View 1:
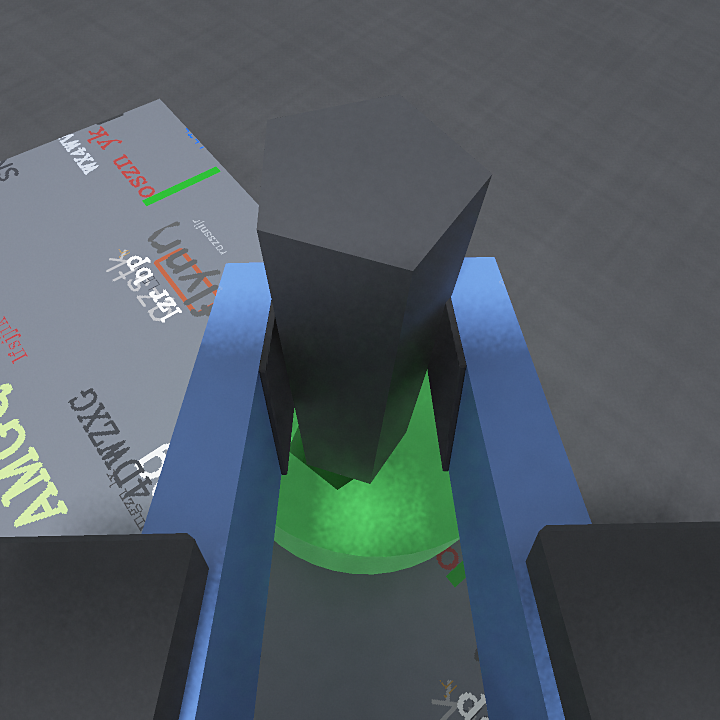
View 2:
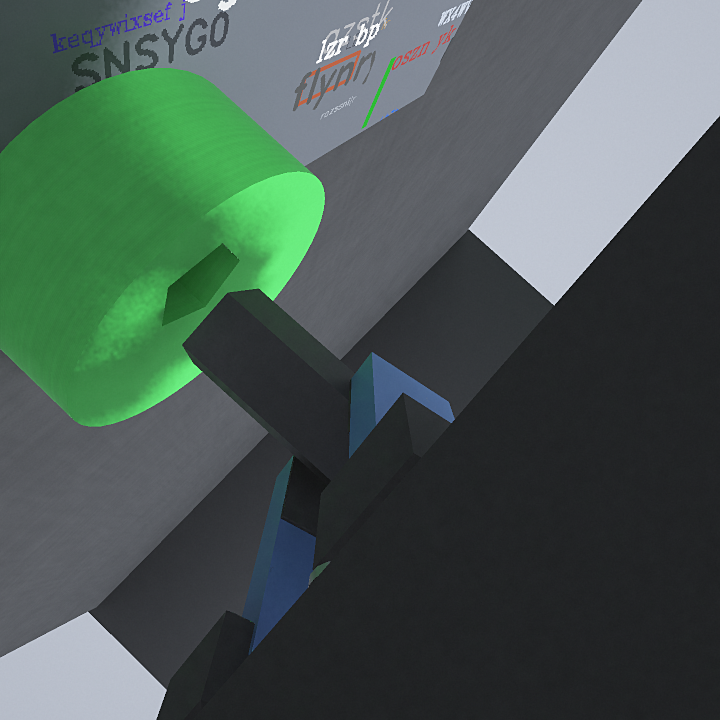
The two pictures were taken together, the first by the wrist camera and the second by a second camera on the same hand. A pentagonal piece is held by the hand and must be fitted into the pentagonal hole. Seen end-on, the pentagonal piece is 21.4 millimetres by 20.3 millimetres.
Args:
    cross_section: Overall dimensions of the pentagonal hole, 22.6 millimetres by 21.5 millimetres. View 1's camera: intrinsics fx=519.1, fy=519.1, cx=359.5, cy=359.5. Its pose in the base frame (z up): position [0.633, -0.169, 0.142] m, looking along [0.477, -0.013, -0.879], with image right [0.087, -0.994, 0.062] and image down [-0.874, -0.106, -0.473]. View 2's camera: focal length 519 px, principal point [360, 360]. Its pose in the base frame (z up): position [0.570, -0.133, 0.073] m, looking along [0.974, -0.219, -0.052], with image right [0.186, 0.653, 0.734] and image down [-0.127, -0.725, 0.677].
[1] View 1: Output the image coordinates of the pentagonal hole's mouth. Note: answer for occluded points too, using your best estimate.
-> [339, 436]

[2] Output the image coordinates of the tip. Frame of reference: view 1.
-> [352, 432]

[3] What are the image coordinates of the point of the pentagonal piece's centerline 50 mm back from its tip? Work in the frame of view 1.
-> [359, 294]

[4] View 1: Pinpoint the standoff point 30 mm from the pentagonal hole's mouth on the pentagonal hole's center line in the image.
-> [344, 377]

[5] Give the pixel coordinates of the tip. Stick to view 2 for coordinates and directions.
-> [220, 324]

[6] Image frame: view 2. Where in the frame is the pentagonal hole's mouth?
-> [200, 285]

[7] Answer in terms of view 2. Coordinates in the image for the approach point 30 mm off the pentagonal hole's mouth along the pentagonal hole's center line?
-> [304, 381]

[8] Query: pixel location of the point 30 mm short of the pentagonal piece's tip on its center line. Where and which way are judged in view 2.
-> [328, 420]

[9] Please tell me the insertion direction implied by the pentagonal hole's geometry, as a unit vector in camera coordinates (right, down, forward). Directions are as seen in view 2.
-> [-0.73, -0.68, 0.05]

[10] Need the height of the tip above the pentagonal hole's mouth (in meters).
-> 0.0092 m

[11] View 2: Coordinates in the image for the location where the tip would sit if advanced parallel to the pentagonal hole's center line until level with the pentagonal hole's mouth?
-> [188, 294]

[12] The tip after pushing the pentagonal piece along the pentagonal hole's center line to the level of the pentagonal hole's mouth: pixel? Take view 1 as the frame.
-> [350, 447]

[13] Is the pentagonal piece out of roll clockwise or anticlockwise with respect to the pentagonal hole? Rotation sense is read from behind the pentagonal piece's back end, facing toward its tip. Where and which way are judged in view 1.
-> Anticlockwise

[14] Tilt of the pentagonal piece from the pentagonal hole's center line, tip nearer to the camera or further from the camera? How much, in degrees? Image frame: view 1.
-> Further, 1°

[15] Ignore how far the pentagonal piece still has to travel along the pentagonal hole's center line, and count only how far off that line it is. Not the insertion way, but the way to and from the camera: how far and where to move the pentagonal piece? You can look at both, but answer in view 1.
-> 2.1 mm farther from the camera

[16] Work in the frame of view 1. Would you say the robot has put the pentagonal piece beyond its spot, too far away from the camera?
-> No

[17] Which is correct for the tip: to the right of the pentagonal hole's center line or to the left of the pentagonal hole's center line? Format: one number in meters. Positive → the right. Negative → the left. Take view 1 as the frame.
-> 0.0025

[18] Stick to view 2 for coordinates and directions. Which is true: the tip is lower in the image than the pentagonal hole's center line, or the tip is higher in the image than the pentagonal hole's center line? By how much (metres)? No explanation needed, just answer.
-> Lower, 0.0031 m

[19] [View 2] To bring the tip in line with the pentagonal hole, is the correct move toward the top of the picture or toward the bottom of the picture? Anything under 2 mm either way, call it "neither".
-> Up
